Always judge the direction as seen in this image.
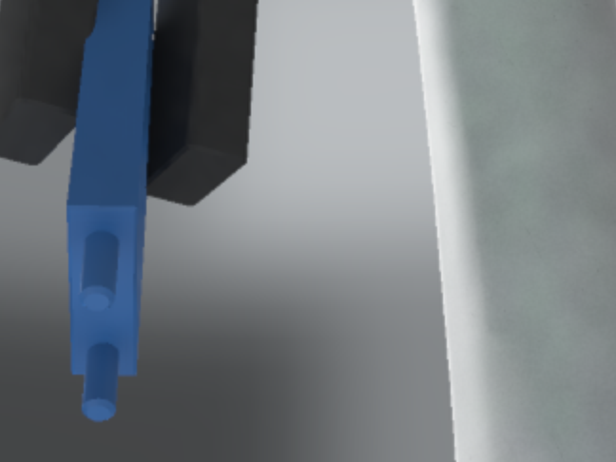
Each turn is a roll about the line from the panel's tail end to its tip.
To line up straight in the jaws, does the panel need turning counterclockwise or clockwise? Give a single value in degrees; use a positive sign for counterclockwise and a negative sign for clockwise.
-23
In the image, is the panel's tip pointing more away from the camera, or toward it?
toward
